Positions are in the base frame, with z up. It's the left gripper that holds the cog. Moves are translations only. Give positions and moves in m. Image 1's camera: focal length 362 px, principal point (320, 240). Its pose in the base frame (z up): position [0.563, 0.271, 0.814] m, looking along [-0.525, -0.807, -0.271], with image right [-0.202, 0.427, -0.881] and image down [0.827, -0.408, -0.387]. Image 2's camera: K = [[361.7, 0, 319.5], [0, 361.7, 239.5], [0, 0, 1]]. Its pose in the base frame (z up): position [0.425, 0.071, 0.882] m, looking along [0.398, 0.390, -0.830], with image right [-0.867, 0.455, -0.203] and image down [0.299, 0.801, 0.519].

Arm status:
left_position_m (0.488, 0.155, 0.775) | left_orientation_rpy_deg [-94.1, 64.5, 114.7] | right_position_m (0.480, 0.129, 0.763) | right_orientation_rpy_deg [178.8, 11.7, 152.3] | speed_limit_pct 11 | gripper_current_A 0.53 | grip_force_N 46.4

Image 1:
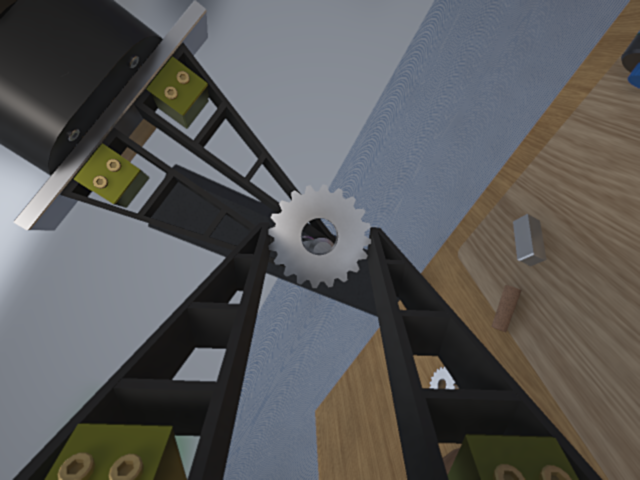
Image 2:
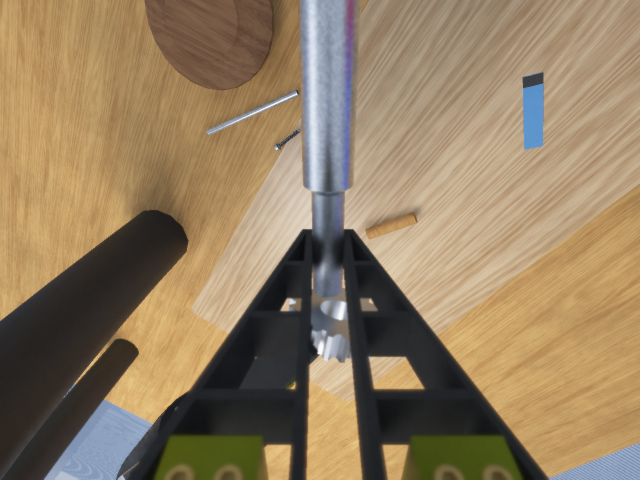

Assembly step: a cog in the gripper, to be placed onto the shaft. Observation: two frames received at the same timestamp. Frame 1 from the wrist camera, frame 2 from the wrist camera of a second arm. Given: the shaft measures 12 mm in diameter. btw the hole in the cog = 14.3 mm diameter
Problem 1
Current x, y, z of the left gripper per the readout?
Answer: (0.488, 0.155, 0.775)
